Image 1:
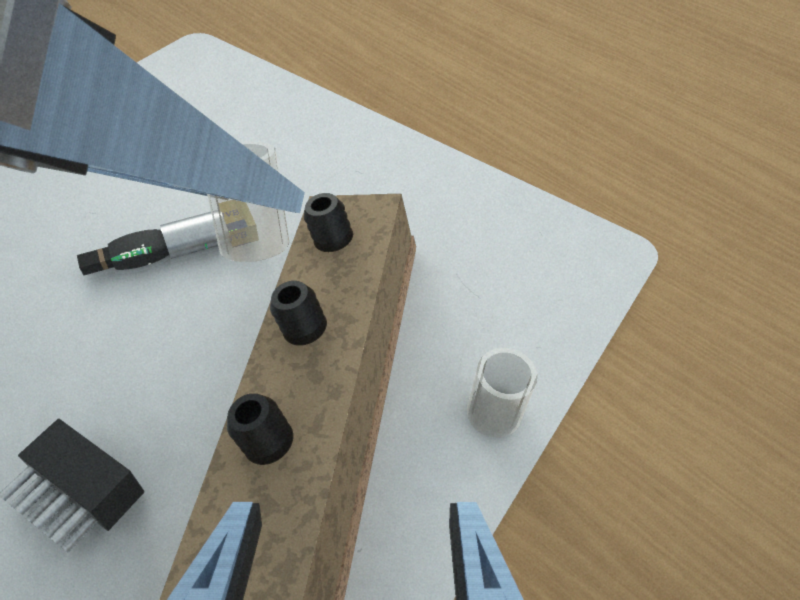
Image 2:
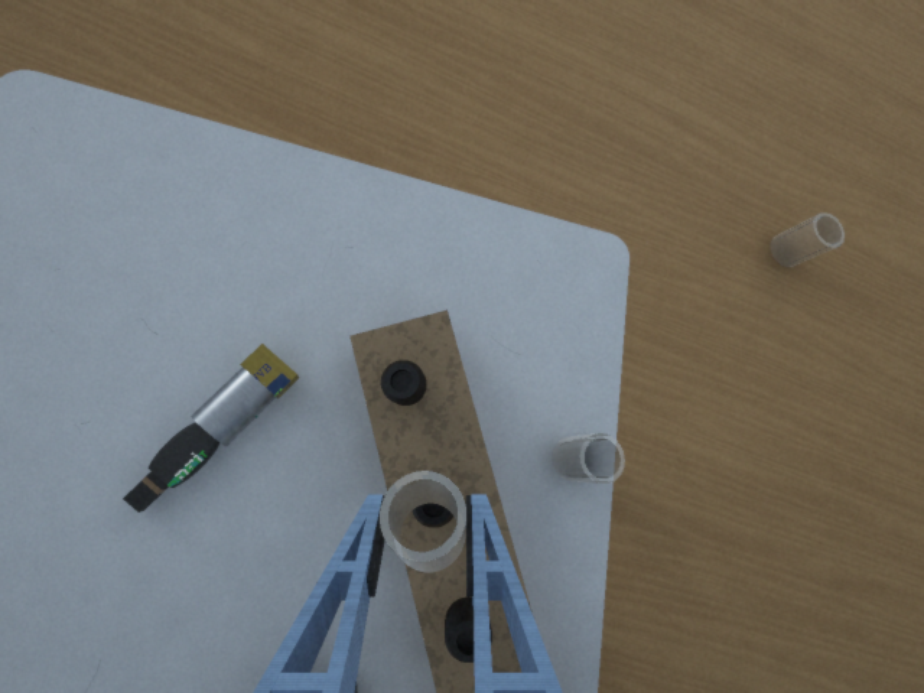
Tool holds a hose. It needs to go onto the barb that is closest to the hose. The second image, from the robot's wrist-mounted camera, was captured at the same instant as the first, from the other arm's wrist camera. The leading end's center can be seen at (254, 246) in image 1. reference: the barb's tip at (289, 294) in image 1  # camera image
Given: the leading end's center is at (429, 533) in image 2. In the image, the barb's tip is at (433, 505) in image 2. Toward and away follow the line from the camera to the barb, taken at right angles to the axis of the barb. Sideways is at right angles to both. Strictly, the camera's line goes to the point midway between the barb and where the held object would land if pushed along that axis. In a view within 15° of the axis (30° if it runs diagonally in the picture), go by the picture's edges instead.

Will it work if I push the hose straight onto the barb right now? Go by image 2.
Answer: Not yet. Swing the hose's rear end 20° down in the image, pivoting on its leading end. Shift the hose 3.6 mm up in the image. Then push it straight on.
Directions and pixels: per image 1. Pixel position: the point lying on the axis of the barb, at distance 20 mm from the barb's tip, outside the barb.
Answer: (268, 252)
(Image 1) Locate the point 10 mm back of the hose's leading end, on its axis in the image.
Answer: (249, 214)
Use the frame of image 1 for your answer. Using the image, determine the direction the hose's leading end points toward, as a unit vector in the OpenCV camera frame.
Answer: [0.05, 0.85, 0.52]
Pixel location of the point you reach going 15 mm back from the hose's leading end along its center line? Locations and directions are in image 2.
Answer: (426, 523)
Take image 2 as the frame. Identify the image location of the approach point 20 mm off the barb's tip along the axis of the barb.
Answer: (431, 515)
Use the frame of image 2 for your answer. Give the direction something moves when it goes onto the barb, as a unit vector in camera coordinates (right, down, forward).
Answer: [-0.02, 0.18, 0.98]
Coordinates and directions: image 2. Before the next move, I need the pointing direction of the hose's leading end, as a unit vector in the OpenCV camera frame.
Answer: [0.00, 0.50, 0.87]
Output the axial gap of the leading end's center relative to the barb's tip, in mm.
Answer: 26.4 mm
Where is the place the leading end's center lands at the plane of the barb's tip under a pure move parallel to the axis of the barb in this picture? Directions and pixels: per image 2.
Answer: (433, 516)
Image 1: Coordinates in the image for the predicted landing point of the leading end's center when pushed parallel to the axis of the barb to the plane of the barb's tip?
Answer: (283, 303)
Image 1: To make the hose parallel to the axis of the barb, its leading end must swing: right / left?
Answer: right
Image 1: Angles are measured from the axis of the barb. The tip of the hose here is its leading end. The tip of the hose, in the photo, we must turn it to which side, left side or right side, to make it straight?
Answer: right
